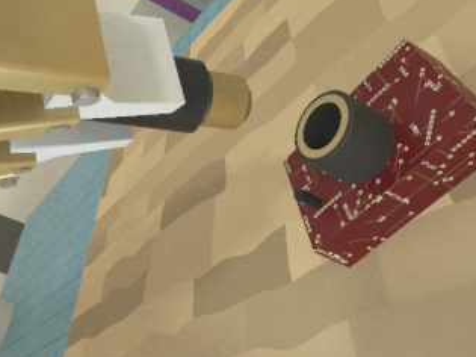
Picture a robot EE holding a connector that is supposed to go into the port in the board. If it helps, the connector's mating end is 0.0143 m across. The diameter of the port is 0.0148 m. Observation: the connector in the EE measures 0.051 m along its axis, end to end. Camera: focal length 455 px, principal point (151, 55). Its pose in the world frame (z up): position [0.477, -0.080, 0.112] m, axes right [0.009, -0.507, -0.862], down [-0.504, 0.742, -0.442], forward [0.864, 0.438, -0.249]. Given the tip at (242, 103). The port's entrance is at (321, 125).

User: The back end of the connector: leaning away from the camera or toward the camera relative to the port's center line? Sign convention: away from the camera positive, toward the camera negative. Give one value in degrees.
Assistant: -3

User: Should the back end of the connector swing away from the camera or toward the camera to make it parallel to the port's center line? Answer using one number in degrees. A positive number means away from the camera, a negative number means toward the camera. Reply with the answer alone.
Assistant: +3

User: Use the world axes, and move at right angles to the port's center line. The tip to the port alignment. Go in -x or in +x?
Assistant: +x

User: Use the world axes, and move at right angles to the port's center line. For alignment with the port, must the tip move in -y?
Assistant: yes

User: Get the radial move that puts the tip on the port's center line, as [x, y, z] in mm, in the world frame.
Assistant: [5.1, -2.7, 0.0]

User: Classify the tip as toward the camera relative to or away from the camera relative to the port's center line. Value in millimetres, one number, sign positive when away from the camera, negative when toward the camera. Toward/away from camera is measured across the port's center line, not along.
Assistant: -3.4

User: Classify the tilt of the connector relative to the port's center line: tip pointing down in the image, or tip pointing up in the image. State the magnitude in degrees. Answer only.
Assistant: up, 17 deg

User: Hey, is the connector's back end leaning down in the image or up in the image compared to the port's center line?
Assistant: down

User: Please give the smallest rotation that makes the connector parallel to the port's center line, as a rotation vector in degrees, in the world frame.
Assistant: [14, 10, 0]
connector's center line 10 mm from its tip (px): (207, 98)
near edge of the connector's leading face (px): (251, 108)
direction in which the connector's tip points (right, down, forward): [0.95, 0.16, 0.28]
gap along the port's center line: 26.9 mm
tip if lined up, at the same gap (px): (245, 85)
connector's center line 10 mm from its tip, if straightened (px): (210, 87)
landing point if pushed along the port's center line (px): (320, 143)
